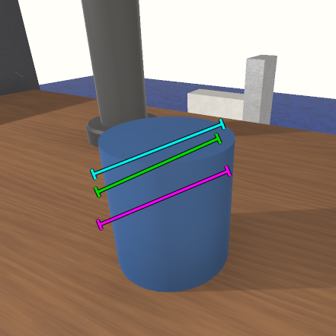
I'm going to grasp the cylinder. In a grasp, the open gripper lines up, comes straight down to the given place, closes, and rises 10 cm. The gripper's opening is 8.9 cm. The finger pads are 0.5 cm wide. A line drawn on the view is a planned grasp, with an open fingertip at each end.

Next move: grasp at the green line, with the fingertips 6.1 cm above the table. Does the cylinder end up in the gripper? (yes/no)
yes
